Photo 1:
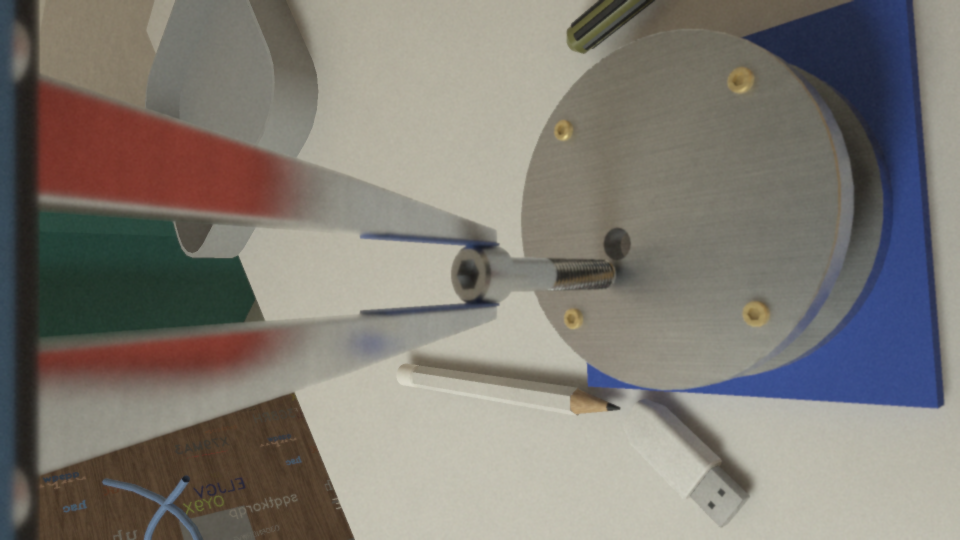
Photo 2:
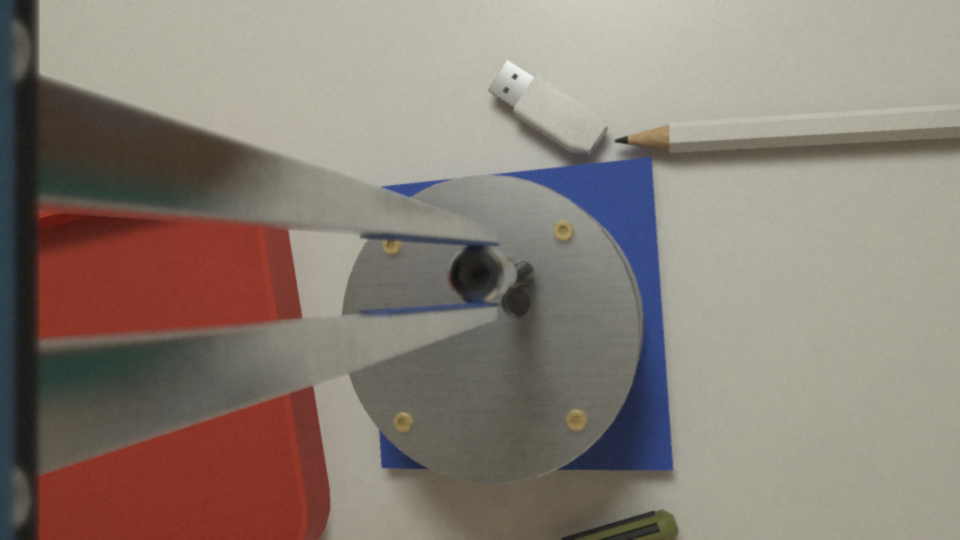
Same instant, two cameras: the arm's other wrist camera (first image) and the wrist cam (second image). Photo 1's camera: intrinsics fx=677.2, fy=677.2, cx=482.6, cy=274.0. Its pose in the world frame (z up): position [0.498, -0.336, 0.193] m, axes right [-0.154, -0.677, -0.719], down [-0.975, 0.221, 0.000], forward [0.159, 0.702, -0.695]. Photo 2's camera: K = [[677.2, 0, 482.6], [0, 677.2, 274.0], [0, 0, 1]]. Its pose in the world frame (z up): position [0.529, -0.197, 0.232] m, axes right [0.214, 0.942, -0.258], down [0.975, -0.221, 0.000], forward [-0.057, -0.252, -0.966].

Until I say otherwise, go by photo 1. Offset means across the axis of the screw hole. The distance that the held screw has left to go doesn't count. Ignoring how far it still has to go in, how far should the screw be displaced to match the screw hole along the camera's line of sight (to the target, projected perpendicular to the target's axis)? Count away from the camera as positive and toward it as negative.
-1.9 mm
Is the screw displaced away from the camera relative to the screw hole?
Yes
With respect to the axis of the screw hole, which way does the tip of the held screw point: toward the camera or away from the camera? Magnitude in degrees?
0 deg
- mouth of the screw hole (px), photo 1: (616, 243)
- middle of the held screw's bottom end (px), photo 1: (603, 274)
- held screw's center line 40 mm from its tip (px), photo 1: (494, 274)
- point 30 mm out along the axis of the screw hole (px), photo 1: (540, 239)
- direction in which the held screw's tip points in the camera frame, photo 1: [0.72, 0.00, 0.69]
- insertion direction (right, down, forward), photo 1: [0.72, 0.00, 0.69]
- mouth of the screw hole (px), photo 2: (515, 302)
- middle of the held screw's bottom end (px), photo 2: (521, 274)
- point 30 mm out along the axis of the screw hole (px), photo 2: (489, 307)
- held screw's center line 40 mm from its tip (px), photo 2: (484, 274)
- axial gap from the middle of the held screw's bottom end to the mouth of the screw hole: 2.7 mm
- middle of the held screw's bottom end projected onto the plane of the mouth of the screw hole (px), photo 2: (523, 274)
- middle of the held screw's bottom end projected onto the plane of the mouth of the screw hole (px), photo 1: (610, 274)
